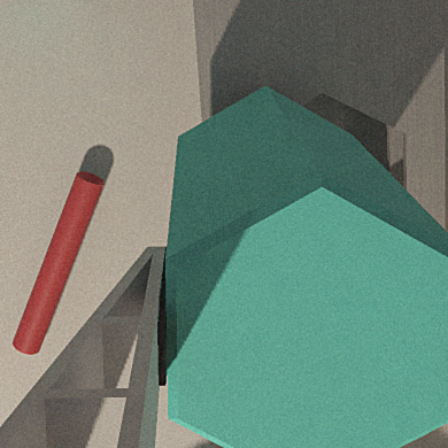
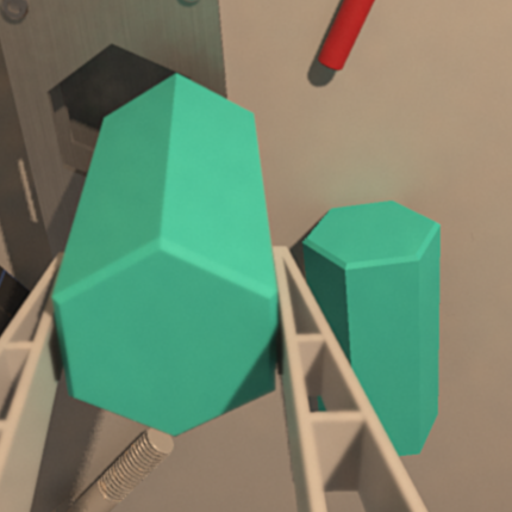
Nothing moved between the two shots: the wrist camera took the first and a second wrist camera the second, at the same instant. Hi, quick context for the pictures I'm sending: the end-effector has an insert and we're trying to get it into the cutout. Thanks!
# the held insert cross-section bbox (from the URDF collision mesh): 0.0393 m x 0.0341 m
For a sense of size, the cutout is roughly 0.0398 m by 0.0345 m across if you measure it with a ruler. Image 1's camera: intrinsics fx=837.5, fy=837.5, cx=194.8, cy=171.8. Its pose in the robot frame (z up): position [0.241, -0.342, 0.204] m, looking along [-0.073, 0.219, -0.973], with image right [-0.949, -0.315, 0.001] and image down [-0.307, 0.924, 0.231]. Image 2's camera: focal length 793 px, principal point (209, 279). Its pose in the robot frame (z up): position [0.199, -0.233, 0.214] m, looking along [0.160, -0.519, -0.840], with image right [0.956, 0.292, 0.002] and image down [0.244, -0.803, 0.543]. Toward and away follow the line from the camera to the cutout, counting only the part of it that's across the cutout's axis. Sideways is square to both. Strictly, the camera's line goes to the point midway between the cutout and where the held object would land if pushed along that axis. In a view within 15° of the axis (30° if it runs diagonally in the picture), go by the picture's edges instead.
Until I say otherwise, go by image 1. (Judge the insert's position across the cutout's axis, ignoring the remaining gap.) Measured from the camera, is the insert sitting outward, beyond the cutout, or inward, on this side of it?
Inward
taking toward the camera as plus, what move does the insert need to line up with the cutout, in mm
-9 mm
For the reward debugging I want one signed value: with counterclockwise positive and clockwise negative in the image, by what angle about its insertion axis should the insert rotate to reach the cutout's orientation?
4°
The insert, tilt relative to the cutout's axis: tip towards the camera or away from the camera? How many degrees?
0°
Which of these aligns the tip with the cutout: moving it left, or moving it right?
Right
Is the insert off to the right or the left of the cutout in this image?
The left
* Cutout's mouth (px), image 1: (325, 185)
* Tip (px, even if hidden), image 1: (264, 183)
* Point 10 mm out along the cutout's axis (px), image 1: (332, 197)
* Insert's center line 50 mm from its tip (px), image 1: (292, 269)
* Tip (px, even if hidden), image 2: (181, 153)
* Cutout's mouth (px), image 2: (124, 124)
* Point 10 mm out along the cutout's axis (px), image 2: (121, 140)
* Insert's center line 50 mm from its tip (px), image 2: (173, 266)
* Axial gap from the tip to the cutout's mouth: 11 mm
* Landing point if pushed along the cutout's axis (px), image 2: (182, 135)
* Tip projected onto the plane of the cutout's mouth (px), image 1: (260, 170)
